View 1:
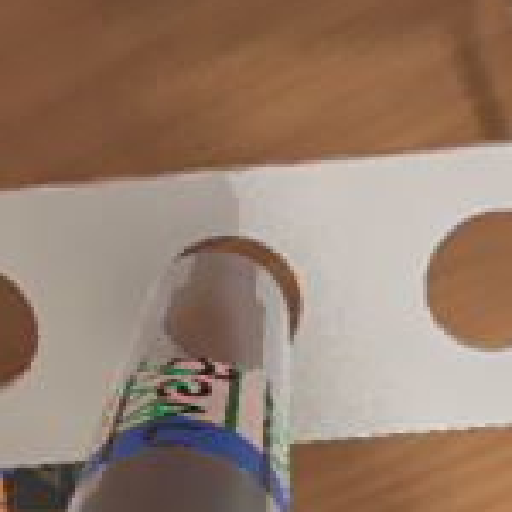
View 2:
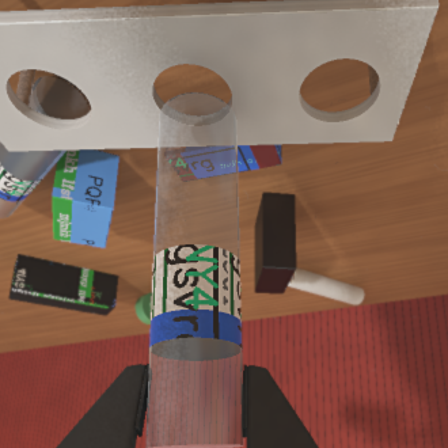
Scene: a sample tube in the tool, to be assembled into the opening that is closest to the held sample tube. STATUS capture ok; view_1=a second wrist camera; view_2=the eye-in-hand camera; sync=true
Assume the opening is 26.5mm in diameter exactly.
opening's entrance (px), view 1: (229, 307)
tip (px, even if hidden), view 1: (216, 319)
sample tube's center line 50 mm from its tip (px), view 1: (194, 440)
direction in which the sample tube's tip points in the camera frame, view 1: [0.04, -0.43, 0.90]
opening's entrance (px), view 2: (192, 97)
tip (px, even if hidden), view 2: (198, 120)
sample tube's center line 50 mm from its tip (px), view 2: (197, 257)
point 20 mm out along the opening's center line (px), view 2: (190, 147)
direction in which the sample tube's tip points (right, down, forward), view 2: [-0.03, -0.95, 0.30]
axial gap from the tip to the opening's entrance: 8.8 mm
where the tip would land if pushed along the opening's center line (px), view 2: (199, 99)
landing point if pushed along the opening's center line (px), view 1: (217, 304)
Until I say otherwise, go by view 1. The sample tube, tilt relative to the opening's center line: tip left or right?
right
